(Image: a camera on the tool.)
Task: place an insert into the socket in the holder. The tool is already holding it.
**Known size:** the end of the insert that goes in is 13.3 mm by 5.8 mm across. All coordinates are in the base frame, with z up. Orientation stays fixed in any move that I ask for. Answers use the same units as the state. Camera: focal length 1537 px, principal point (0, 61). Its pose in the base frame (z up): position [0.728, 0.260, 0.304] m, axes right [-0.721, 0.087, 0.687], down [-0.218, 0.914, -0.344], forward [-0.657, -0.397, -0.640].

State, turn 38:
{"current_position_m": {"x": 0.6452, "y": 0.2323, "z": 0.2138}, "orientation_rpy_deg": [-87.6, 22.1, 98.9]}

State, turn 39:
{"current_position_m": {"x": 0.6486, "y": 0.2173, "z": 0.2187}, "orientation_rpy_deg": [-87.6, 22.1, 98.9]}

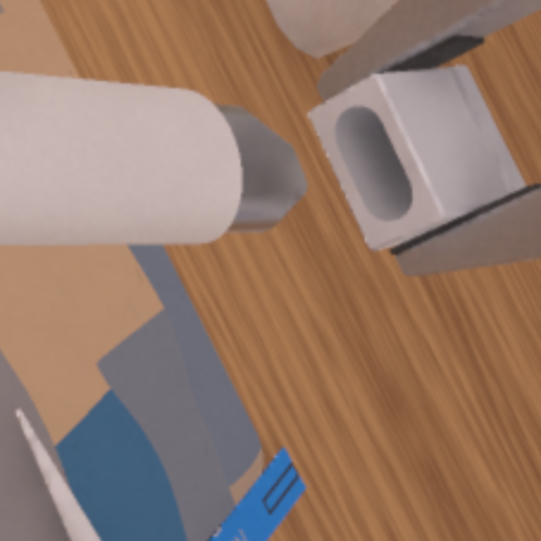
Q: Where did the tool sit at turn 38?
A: {"x": 0.6452, "y": 0.2323, "z": 0.2138}
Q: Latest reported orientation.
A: [-87.6, 22.1, 98.9]
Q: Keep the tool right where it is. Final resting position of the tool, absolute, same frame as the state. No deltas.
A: {"x": 0.6486, "y": 0.2173, "z": 0.2187}
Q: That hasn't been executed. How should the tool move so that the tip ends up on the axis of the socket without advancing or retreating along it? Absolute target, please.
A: {"x": 0.6485, "y": 0.2172, "z": 0.2129}
